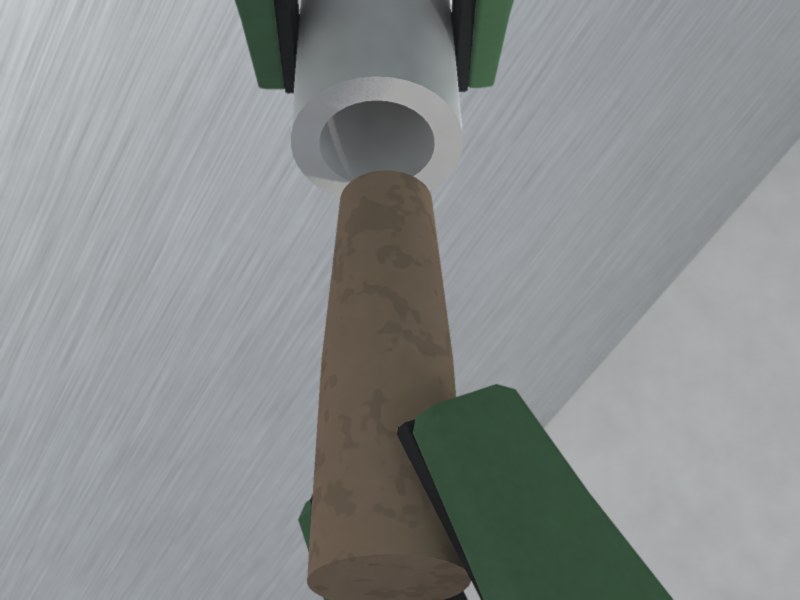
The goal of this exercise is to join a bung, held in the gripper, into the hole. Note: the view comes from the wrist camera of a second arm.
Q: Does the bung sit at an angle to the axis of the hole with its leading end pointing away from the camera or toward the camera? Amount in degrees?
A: toward, 1 deg
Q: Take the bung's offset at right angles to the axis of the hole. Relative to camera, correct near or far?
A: Near
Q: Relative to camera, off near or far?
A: Far
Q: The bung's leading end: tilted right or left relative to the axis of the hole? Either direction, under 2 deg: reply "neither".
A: neither
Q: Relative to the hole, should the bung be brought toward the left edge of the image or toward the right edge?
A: It should be brought toward the left edge.
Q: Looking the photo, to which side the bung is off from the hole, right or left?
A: Right
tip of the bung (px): (386, 202)
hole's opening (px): (377, 145)
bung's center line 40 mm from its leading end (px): (389, 571)
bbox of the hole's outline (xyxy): [319, 100, 434, 185]
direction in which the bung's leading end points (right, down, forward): [-0.02, -0.81, 0.58]
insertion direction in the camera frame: [-0.02, -0.80, 0.60]
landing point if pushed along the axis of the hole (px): (385, 162)
